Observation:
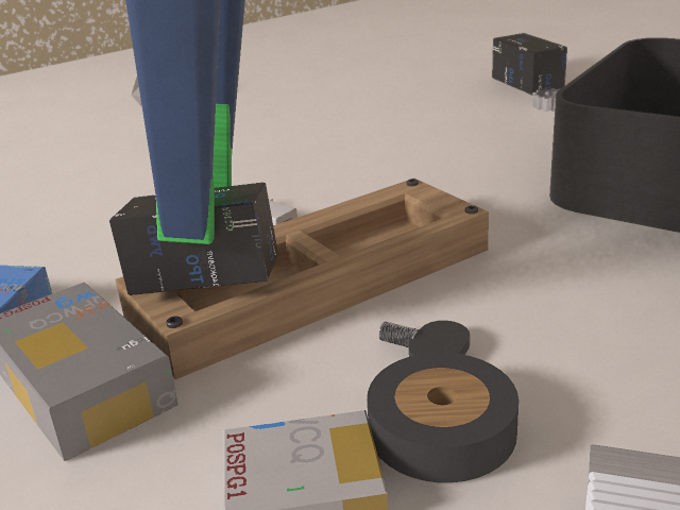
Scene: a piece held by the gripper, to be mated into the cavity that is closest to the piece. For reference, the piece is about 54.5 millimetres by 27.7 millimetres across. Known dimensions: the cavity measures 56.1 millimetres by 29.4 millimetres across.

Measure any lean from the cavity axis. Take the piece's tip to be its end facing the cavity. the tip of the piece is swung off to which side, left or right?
right
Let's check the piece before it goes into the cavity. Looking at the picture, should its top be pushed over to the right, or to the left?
Right
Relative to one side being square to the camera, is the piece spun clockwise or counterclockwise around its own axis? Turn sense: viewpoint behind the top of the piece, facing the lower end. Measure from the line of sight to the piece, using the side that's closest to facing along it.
clockwise
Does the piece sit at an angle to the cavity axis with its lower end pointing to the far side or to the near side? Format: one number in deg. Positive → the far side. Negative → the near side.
-8
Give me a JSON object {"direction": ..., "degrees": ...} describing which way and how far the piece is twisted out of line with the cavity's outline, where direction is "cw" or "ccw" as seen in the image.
{"direction": "cw", "degrees": 38}
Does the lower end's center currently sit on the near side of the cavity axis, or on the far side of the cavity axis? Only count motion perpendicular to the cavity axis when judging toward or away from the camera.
near side
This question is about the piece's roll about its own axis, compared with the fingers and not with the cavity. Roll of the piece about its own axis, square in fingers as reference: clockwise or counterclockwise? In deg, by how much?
1 degree clockwise
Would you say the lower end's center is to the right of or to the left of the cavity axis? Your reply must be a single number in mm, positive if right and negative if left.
-16
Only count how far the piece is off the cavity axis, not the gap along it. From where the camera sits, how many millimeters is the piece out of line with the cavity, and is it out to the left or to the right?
16 mm, to the left
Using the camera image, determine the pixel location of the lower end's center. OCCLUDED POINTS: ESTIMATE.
(205, 275)
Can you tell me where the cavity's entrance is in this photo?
(244, 270)
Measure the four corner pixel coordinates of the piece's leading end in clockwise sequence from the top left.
(150, 269), (276, 256), (266, 281), (130, 295)
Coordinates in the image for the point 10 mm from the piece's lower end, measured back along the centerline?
(200, 251)
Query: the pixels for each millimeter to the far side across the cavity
1.2
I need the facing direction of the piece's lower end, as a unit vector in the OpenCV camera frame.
[0.14, 0.93, 0.35]
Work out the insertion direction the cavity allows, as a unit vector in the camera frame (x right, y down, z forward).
[0.07, 0.88, 0.47]
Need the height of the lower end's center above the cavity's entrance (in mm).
6
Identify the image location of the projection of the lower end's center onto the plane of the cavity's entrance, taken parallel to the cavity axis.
(208, 288)
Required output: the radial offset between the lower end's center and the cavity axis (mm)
19
